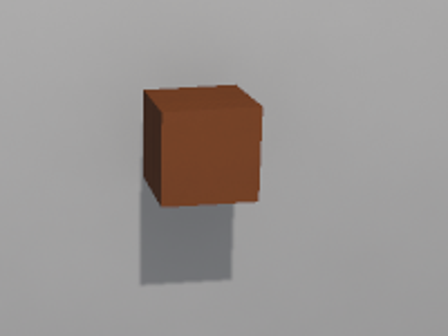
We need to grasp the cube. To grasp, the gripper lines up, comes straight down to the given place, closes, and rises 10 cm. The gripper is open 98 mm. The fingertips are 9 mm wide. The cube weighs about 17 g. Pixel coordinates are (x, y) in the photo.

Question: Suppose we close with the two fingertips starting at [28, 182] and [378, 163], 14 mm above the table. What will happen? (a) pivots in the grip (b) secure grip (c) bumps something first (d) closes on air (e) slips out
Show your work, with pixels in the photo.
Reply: Way in: clear.
The fingers overlap it by 12 mm from their tips.
Width at the pads: 25 mm
Once gripped, the pads press on it head-on.
Weight: about 17 g
Center of mass: [199, 144], 8 mm horizontally from the middle of where it's gripped
The pads can hold that.
Answer: b
